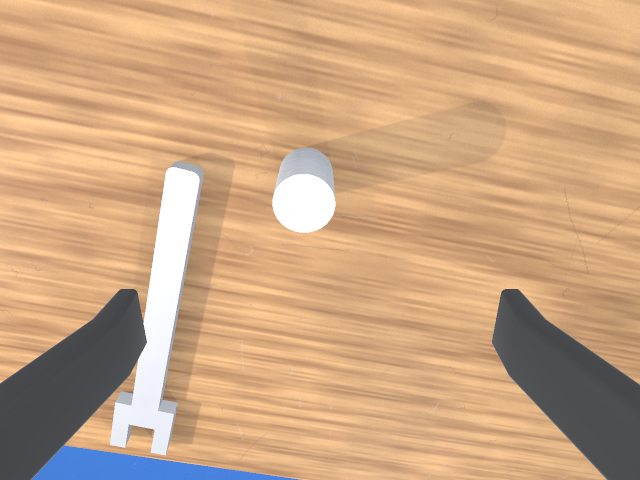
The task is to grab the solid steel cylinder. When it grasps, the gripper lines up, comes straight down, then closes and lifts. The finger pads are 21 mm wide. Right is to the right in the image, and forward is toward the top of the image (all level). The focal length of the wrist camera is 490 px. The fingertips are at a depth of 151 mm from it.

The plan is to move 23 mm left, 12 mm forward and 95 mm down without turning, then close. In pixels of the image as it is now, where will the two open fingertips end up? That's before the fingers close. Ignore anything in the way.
(155, 181) and (385, 181)

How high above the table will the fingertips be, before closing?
30 mm

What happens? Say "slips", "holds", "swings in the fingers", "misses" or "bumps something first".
holds

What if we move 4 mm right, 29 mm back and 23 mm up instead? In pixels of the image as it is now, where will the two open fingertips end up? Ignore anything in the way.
(147, 445) and (519, 445)

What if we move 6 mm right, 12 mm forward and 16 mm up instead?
(137, 315) and (544, 315)
